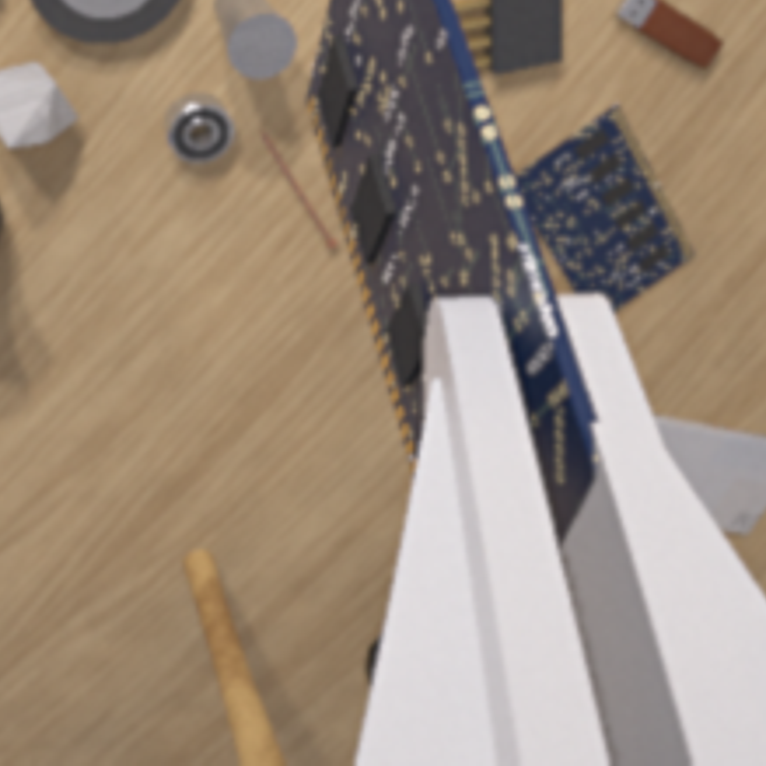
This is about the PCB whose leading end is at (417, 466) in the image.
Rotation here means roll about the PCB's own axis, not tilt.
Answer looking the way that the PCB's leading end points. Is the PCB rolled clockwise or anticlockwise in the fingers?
anticlockwise
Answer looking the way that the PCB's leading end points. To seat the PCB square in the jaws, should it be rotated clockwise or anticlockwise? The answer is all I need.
clockwise
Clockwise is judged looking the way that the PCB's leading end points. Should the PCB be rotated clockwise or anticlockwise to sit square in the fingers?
clockwise
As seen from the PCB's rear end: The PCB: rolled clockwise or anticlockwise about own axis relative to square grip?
anticlockwise
